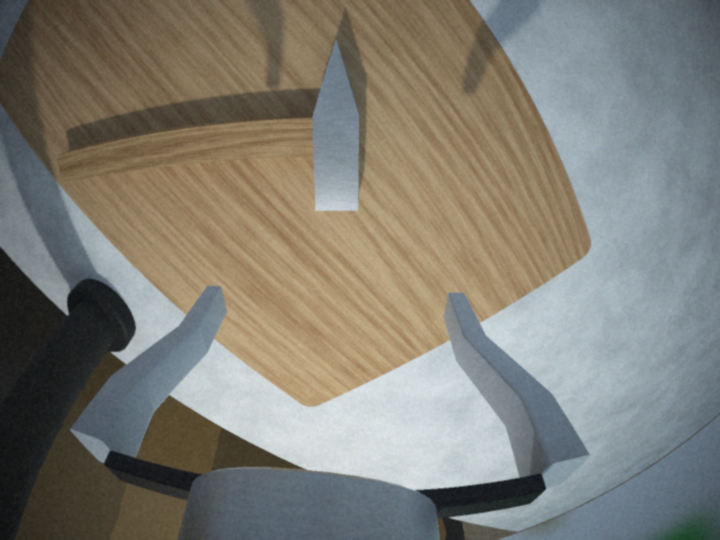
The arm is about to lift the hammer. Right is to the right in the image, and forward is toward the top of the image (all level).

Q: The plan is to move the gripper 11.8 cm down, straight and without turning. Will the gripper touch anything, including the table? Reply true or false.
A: true

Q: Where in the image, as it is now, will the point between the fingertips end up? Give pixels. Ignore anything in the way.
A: [344, 208]

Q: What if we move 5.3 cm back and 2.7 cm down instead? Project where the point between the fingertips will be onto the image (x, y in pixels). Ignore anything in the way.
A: [339, 345]

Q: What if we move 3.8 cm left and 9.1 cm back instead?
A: [282, 414]

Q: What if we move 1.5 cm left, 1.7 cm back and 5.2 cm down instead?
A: [314, 274]

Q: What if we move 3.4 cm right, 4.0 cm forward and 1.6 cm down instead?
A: [410, 208]

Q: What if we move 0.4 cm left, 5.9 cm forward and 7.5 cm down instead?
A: [332, 140]

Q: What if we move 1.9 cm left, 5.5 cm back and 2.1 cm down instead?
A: [307, 354]

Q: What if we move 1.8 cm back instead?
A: [333, 333]

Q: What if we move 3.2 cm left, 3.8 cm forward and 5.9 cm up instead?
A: [193, 322]
